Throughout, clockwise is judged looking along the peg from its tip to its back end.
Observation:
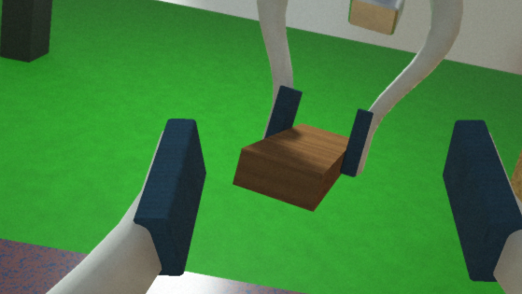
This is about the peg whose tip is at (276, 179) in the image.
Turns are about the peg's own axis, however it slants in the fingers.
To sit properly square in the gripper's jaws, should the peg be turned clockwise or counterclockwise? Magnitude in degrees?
1 deg clockwise
